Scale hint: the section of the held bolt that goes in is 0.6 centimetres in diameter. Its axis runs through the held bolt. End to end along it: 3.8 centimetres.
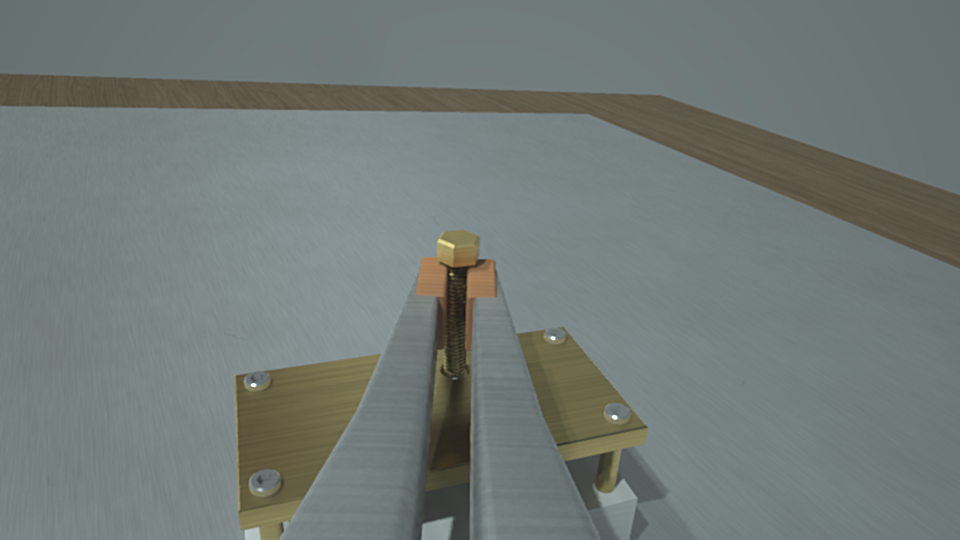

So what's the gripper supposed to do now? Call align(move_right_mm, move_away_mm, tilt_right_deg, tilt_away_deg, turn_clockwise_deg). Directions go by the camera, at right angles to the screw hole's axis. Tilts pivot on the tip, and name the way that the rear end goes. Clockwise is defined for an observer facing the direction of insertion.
align(0.1, -0.1, 0, 0, 0)

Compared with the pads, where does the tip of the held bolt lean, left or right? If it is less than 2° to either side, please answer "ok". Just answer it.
ok

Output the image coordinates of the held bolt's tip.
(454, 368)

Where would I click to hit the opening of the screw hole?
(455, 369)

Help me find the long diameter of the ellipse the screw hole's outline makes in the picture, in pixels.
28 px

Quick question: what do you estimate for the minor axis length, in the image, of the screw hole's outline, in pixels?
16 px

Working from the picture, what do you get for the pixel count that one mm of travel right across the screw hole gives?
3.8

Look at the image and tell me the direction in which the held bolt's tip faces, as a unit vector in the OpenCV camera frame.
[-0.04, 0.89, 0.45]

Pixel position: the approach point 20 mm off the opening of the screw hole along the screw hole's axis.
(457, 303)

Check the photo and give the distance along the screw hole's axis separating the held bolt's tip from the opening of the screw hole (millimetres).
0 mm

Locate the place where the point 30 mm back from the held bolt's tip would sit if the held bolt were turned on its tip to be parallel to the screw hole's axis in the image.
(458, 267)

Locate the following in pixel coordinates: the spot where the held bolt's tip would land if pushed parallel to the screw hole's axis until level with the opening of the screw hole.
(454, 369)
